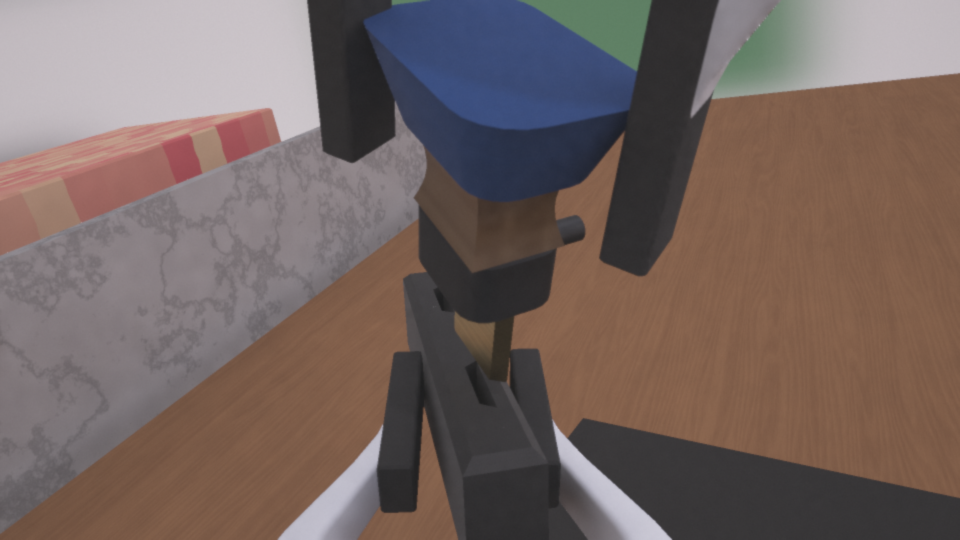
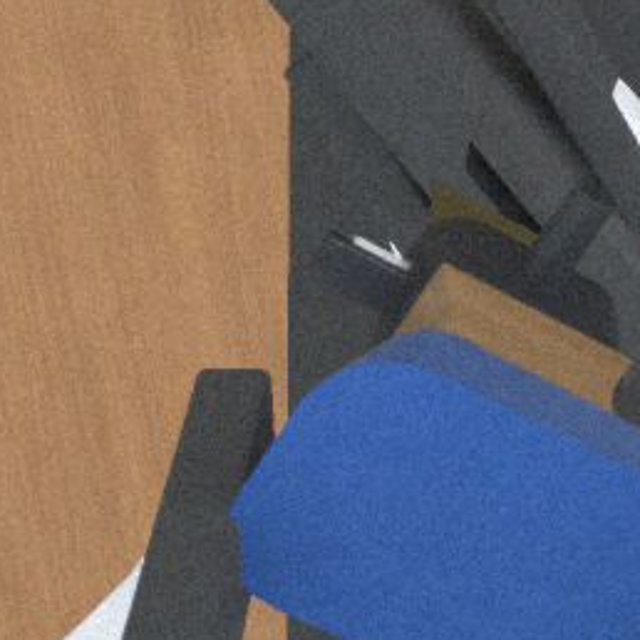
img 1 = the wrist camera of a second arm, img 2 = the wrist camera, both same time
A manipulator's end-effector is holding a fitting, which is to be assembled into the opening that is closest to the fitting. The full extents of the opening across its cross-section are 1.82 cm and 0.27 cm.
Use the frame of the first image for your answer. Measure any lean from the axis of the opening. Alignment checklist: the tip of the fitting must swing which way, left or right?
right

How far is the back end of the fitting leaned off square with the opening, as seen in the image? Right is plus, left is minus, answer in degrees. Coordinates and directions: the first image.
4°

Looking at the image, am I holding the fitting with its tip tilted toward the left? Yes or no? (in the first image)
Yes

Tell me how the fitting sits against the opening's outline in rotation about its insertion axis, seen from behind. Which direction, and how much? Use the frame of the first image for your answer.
Counterclockwise, 16 degrees

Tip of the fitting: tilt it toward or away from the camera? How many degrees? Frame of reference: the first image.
Toward, 20°
